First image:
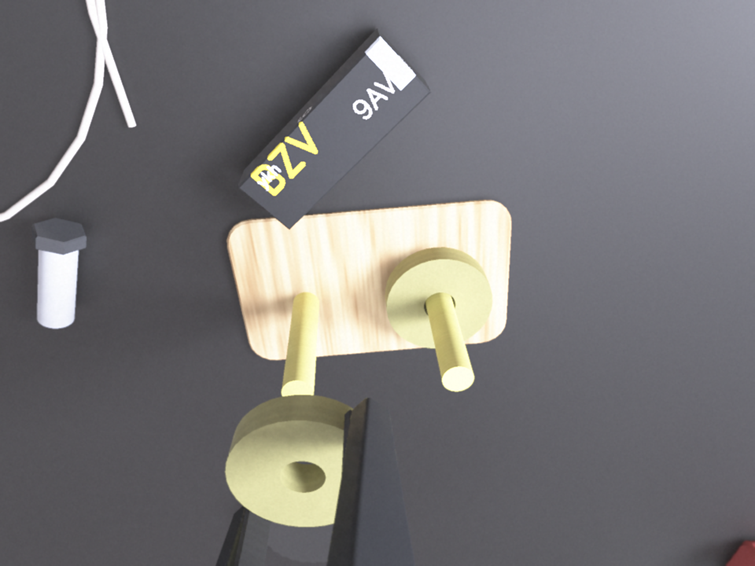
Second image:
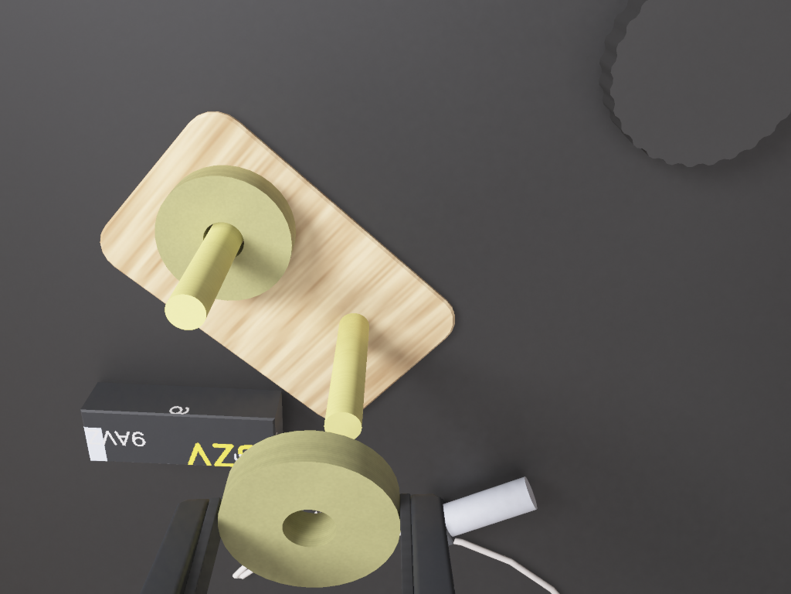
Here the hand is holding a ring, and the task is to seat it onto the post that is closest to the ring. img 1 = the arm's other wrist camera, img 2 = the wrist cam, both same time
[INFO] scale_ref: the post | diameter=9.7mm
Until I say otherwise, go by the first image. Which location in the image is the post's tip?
(297, 392)

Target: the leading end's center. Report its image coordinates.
(306, 449)

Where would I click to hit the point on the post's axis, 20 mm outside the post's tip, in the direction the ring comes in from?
(292, 441)

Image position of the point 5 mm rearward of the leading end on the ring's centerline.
(304, 463)

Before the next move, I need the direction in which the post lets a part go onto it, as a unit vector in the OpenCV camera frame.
[-0.05, -0.52, 0.85]

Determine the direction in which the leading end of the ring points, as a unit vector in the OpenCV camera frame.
[-0.01, -0.51, 0.86]

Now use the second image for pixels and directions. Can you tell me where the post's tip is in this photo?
(342, 427)

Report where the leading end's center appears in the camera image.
(313, 495)

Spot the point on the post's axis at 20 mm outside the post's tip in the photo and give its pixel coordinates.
(336, 482)

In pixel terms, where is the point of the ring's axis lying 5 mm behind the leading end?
(311, 512)

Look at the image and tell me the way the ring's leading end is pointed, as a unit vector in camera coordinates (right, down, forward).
[-0.01, -0.51, 0.86]

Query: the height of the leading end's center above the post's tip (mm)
25.2

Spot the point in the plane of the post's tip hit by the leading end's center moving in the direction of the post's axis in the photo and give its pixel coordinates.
(324, 423)

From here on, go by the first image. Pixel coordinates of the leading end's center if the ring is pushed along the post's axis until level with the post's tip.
(310, 385)

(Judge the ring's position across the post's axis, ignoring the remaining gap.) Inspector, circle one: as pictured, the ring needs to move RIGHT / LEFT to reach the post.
Left

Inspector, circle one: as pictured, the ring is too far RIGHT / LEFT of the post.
Right

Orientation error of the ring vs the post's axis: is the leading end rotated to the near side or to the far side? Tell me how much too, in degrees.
0.5° to the far side

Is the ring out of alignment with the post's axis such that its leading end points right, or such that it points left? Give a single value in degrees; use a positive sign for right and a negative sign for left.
2.3

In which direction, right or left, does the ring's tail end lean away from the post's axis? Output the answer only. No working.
left

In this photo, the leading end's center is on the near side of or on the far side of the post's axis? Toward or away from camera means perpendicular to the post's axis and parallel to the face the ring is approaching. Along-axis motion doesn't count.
near side

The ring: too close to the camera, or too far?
Too close

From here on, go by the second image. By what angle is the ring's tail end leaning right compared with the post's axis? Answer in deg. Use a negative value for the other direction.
1.3

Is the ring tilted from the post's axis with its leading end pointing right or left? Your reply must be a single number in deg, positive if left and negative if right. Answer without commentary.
1.3
